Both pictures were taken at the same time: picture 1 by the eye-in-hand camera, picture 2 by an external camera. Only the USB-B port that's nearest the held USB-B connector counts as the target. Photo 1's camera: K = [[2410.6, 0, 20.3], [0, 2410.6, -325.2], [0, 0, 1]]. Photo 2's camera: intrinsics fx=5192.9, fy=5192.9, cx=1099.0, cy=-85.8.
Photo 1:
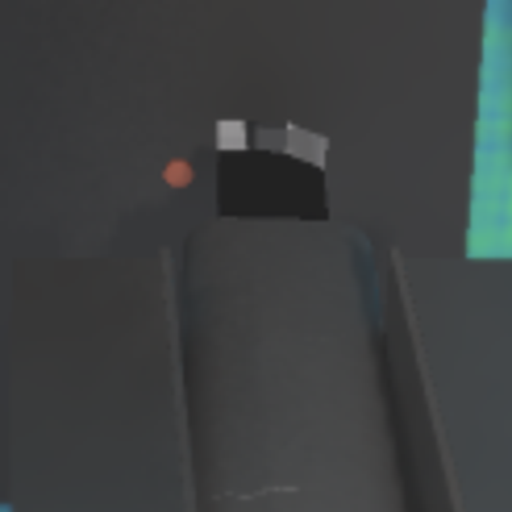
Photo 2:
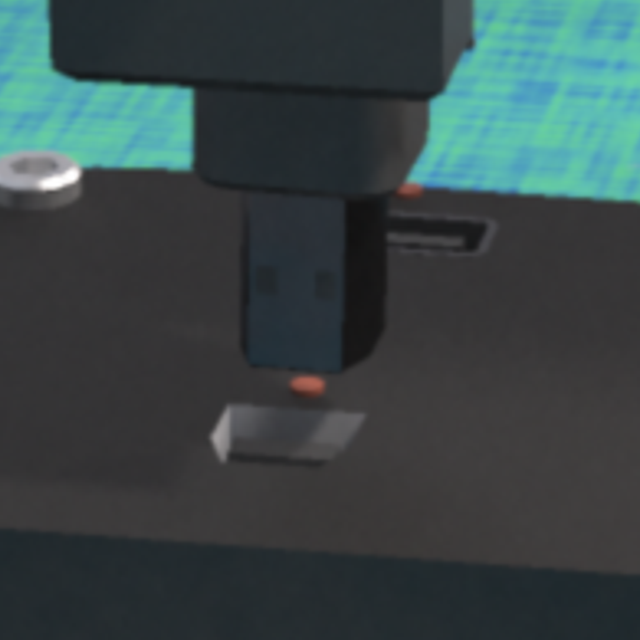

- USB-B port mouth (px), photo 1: [270, 172]
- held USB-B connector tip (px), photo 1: [268, 199]
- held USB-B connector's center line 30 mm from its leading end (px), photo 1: [287, 477]
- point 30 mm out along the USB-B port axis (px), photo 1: [307, 442]
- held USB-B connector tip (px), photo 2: [307, 348]
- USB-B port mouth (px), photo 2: [283, 436]
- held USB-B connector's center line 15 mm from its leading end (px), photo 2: [312, 114]
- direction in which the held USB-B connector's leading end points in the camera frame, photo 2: [-0.07, 0.95, 0.30]
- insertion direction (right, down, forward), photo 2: [-0.04, 0.94, 0.34]
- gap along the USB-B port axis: 5.6 mm
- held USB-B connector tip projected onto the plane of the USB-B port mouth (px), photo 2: [307, 433]
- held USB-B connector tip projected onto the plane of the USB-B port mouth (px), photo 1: [263, 156]
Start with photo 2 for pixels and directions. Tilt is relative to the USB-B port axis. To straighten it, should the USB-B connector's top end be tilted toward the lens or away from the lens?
Toward the lens, 1.9 degrees.
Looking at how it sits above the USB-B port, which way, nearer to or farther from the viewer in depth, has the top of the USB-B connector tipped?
Away from the viewer
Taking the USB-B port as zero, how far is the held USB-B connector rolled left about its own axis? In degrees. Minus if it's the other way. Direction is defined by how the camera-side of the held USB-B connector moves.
0.0
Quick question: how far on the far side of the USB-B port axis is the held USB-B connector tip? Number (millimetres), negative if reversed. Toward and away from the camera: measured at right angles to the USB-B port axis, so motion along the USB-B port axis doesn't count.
+0.3
